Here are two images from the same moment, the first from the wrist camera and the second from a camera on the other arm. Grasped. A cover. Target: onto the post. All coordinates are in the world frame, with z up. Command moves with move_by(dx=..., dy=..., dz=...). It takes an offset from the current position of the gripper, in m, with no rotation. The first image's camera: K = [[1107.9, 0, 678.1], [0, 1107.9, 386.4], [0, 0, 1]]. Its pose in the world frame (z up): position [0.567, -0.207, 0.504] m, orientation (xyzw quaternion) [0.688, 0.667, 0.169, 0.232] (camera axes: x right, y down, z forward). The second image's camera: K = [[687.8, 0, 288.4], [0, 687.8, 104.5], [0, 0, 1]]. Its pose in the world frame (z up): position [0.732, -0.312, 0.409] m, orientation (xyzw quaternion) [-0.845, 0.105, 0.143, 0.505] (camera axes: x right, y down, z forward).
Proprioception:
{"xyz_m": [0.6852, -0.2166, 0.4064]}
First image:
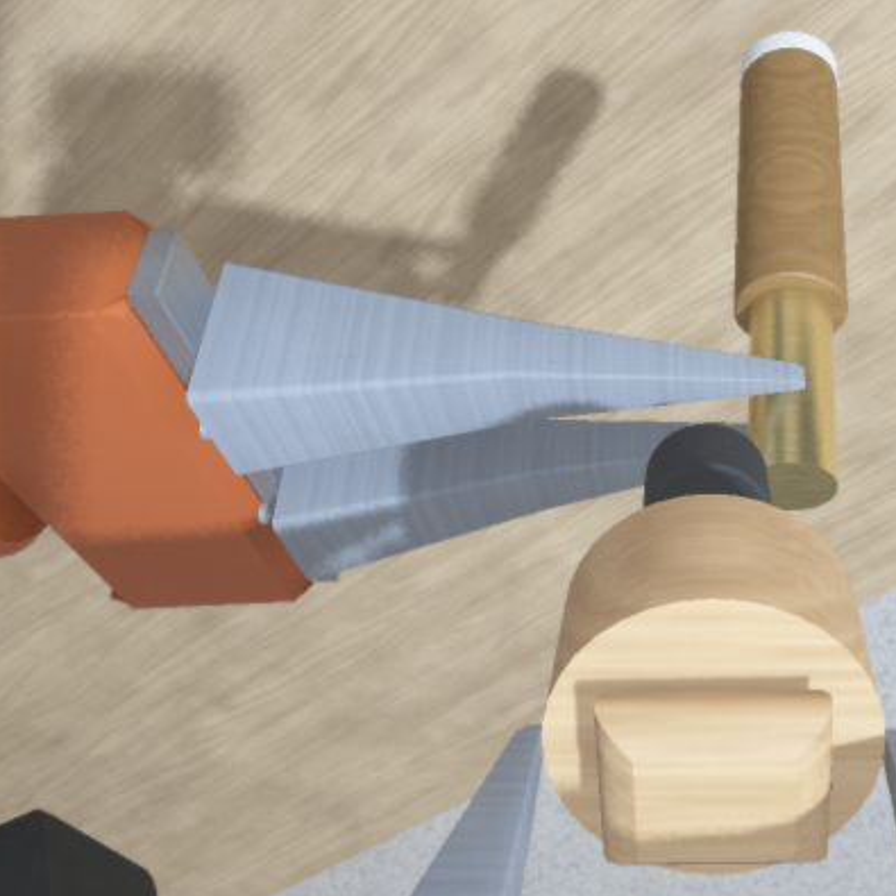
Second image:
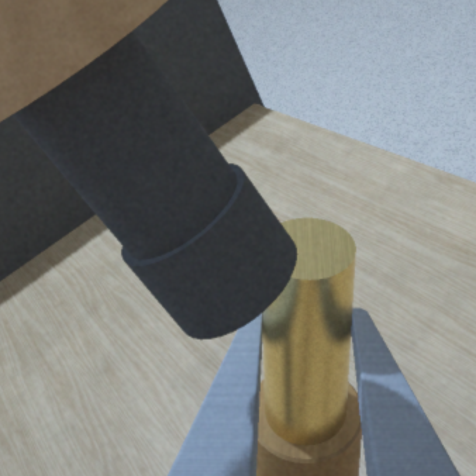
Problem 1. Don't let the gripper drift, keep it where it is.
move_by(dx=0.0000, dy=0.0000, dz=0.0000)
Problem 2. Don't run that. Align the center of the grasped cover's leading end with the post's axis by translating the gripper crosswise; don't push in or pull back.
move_by(dx=0.0122, dy=0.0167, dz=-0.0045)
